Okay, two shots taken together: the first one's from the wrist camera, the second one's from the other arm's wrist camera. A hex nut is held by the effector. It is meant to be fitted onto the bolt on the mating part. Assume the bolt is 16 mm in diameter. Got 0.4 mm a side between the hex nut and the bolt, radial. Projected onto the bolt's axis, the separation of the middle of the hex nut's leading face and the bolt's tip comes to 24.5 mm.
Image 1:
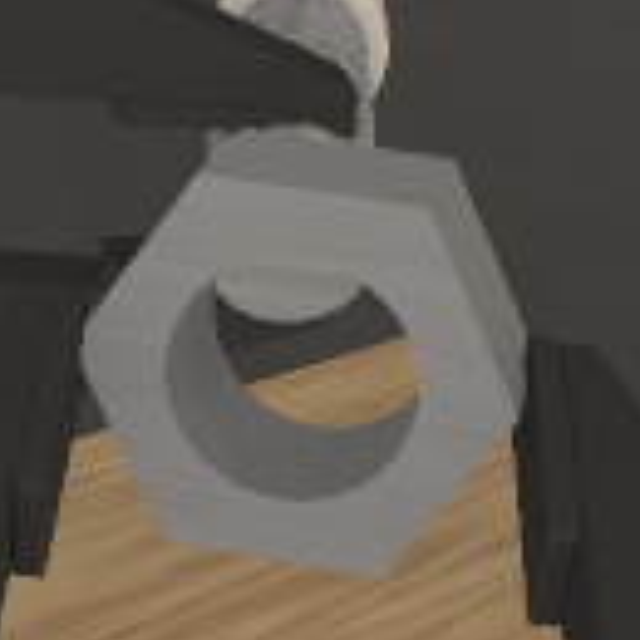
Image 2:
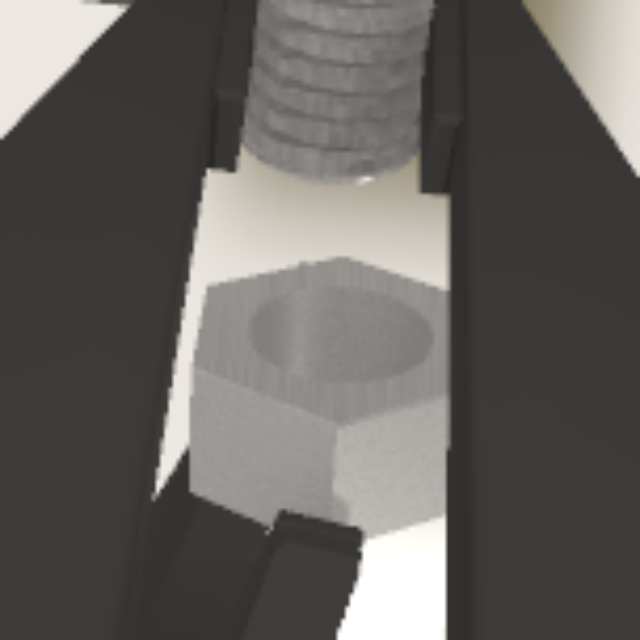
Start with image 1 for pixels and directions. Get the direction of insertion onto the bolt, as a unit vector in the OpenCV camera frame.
[0.02, -0.36, 0.93]
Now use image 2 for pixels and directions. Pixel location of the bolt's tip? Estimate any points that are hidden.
(326, 129)
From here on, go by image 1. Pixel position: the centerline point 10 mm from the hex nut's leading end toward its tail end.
(301, 363)
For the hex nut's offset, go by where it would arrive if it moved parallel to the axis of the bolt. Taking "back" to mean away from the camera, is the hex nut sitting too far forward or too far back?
too far forward
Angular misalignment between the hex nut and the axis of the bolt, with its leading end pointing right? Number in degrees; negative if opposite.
10
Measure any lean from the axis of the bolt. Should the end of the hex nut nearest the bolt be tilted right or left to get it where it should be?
left
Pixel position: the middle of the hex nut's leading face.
(328, 317)
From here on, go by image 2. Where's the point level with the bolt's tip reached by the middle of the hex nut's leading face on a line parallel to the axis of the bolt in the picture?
(375, 113)
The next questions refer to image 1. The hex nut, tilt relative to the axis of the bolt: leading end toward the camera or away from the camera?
Away
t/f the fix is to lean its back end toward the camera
false
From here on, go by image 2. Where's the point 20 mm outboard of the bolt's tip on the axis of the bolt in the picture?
(301, 314)
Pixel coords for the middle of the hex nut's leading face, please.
(341, 332)
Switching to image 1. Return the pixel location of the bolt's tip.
(286, 239)
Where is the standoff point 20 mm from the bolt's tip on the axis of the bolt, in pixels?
(280, 336)
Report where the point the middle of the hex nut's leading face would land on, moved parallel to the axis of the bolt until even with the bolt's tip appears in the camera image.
(329, 200)
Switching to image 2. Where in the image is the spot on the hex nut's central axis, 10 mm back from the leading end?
(335, 423)
